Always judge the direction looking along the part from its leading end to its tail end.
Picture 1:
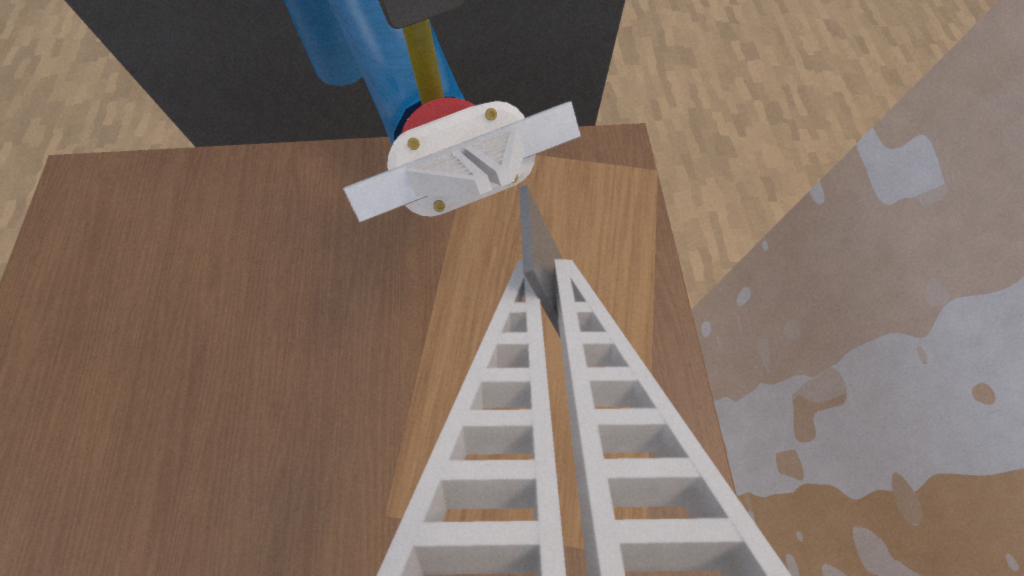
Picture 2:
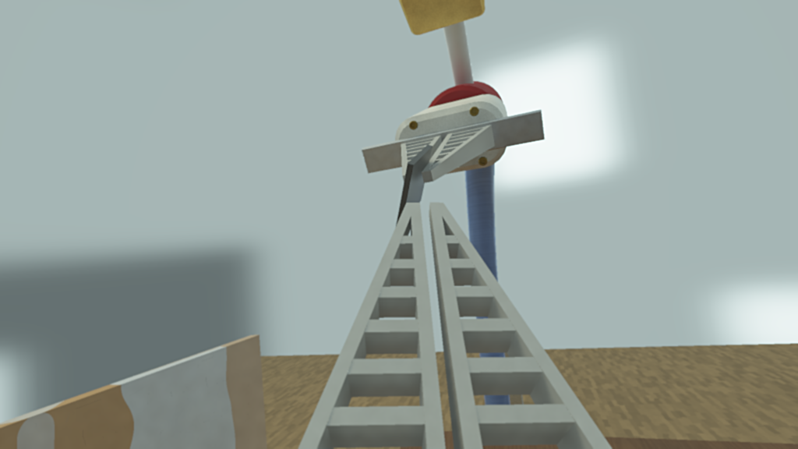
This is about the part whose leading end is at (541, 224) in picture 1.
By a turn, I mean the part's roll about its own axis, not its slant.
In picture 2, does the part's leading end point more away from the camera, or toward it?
Toward

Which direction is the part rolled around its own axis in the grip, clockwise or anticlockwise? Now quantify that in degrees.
Clockwise, 24 degrees

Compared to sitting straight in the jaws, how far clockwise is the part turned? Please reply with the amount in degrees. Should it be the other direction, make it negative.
24
